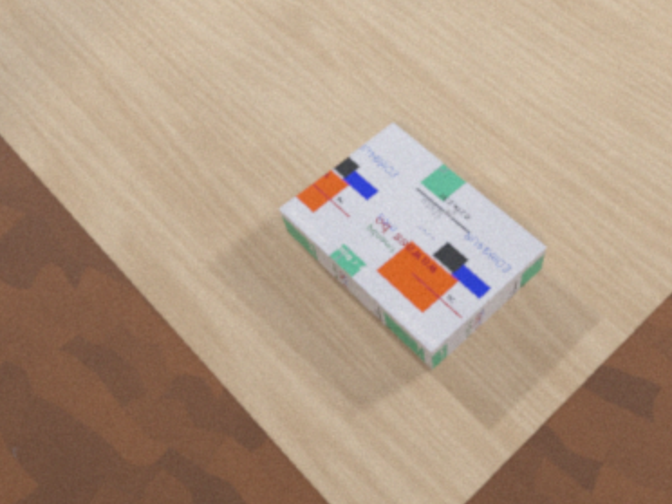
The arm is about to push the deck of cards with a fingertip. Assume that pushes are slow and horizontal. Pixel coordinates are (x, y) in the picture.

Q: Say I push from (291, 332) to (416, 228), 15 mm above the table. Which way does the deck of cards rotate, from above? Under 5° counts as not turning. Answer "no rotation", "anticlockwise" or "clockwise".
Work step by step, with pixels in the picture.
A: In the picture, it goes mostly right.
The center of mass is at (411, 239). Projected to the push's height, it's at (411, 232).
The push's line passes through the center of mass.
Pushing right, through the center of mass, slides it with almost no turn.
Answer: no rotation
